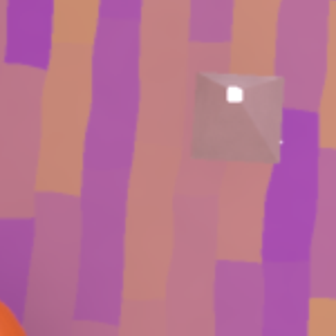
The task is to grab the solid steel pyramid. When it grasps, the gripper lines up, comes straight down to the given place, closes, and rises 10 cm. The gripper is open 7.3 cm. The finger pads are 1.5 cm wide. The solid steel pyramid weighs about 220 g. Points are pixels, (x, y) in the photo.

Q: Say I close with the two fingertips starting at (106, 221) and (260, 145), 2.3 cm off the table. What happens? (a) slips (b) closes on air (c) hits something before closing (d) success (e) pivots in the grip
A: c
